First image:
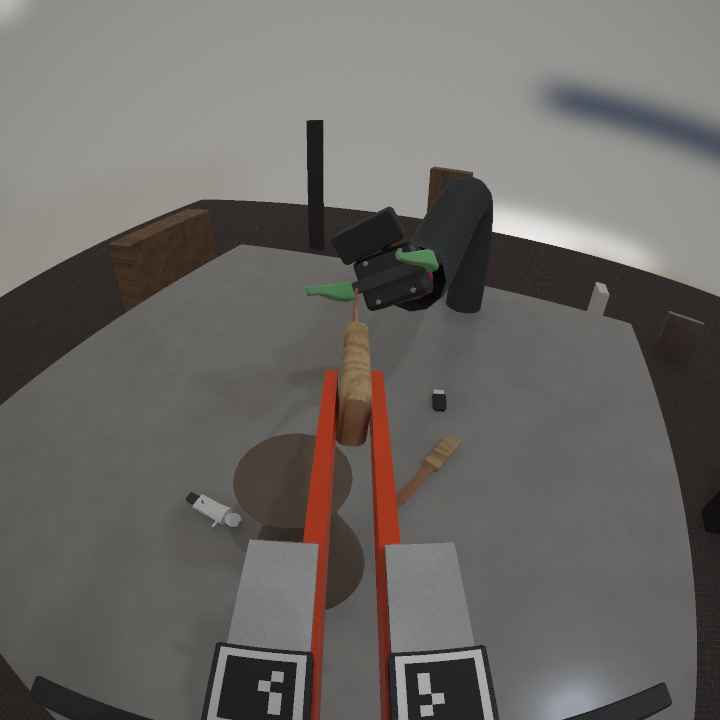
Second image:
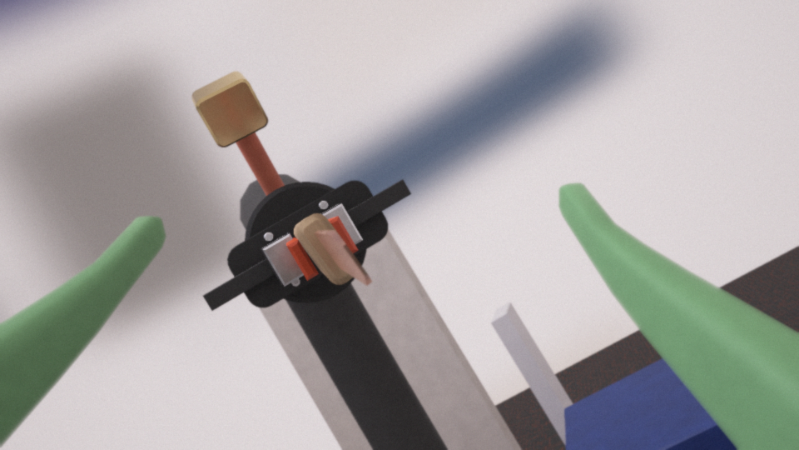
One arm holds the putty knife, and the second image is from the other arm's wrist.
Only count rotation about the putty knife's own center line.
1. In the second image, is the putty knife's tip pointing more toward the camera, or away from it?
toward
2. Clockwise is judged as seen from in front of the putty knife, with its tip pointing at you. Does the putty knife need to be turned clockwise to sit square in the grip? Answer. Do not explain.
yes
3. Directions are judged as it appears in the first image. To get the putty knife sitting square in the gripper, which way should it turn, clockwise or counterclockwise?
counterclockwise
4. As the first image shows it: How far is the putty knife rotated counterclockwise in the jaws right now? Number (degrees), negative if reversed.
-6
